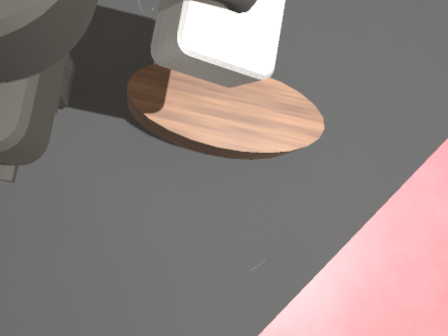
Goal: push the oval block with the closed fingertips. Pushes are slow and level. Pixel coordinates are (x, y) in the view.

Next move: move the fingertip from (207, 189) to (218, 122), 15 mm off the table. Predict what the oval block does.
It slides along with almost no turn.
